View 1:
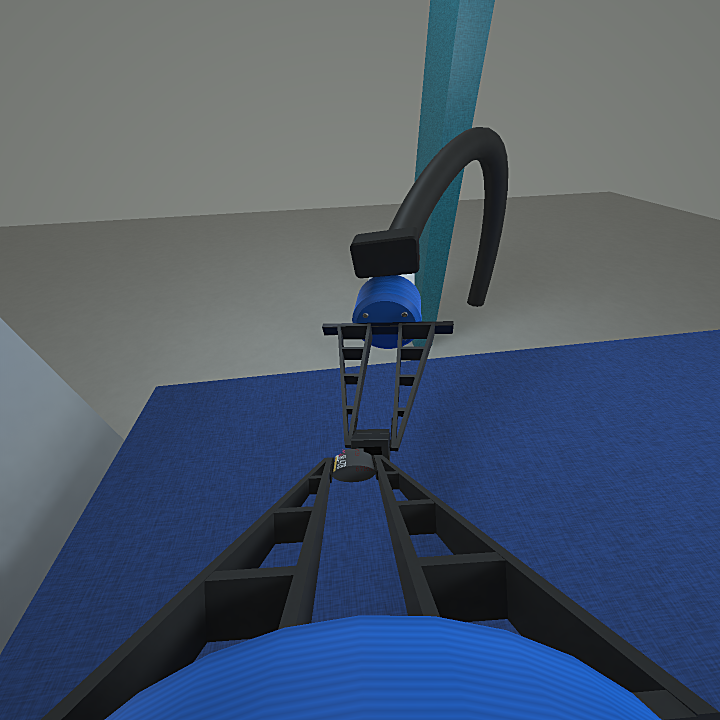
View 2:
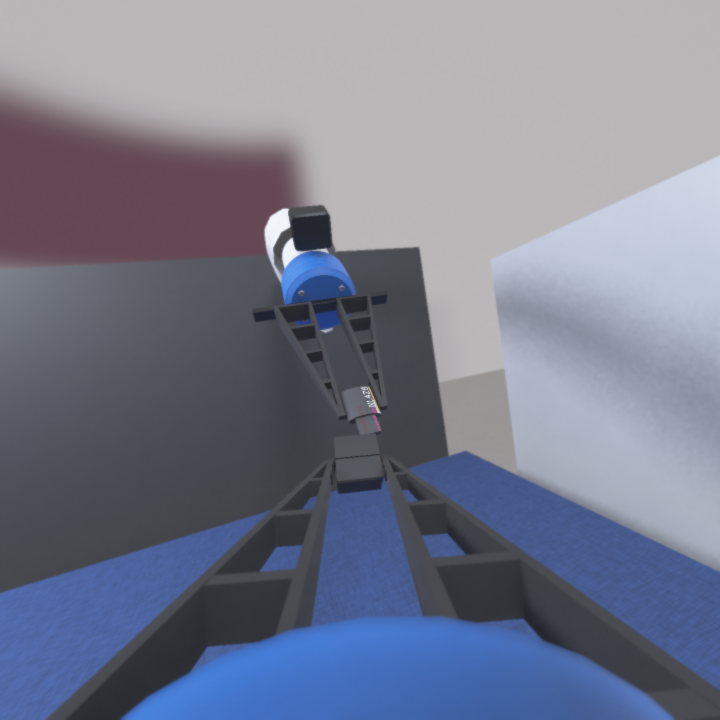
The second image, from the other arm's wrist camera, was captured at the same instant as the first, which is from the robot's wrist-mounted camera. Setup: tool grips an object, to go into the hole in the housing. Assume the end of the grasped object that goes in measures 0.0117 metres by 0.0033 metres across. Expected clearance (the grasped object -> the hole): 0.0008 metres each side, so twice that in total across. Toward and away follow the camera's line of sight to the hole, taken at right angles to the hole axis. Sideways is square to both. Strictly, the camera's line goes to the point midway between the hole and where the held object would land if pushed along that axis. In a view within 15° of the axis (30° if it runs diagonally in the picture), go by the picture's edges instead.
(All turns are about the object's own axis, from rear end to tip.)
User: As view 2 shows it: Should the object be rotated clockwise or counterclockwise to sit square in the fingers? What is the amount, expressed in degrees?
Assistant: 0 degrees
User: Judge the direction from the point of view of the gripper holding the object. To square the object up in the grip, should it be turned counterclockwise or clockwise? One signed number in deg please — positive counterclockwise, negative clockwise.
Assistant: 0
